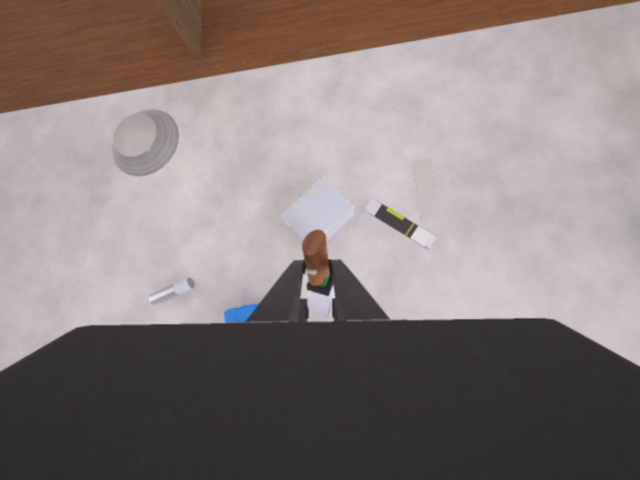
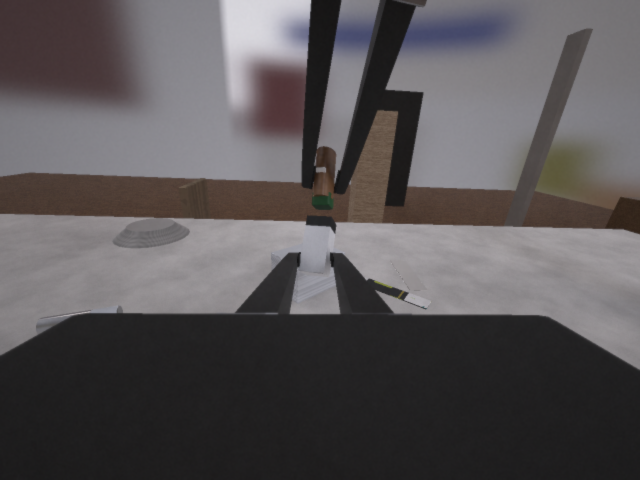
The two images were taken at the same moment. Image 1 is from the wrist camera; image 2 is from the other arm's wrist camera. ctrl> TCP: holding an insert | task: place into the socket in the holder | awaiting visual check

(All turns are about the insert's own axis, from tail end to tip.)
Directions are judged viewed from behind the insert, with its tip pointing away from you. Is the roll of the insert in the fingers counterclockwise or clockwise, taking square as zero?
Clockwise

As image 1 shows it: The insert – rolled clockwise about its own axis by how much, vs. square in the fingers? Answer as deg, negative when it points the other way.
+22

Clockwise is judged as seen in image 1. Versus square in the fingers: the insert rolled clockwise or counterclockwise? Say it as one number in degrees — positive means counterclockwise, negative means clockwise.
-22
